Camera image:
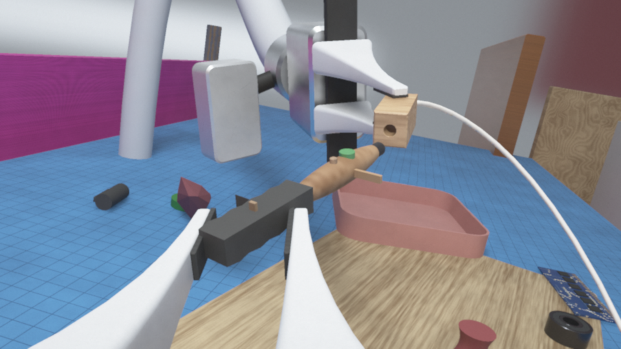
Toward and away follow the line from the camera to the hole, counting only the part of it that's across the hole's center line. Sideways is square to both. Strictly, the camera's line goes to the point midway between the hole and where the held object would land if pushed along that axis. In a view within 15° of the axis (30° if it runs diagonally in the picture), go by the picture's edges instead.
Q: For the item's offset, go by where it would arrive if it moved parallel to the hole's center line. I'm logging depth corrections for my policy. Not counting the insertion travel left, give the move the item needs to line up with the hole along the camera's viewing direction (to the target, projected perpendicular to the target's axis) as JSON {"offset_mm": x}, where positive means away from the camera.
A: {"offset_mm": 2.5}
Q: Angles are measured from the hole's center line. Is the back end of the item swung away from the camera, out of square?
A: Yes
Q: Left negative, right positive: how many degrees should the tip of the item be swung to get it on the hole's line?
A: -16°
